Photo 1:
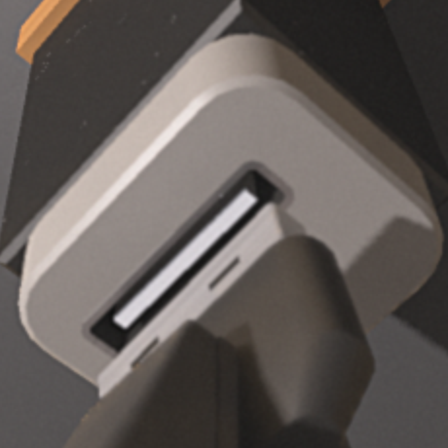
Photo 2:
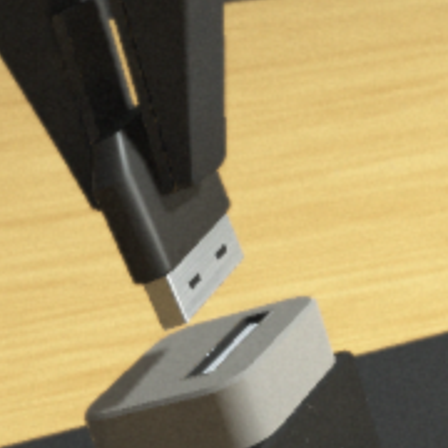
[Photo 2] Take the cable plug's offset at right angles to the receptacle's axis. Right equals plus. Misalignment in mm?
-1 mm

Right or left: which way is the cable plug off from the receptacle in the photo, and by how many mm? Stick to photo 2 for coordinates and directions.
Left, 1 mm

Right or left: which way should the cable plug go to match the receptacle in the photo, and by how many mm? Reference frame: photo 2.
Right, 1 mm

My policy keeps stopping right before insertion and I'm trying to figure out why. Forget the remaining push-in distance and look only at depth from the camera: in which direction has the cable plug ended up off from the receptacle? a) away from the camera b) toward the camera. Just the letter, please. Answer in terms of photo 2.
b

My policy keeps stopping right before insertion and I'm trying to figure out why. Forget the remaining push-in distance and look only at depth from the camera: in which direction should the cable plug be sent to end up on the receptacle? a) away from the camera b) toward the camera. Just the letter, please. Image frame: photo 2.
a

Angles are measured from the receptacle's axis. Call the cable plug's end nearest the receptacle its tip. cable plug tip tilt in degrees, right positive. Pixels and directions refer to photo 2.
4

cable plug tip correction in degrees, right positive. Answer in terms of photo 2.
-4

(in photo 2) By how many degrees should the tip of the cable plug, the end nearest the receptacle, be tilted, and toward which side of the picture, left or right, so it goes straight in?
4° to the left

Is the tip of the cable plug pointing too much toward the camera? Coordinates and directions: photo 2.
No

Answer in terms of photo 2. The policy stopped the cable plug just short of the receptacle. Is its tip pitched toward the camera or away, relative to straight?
Its tip is pitched away from the camera.

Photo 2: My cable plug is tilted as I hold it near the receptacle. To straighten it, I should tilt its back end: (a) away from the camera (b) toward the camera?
a
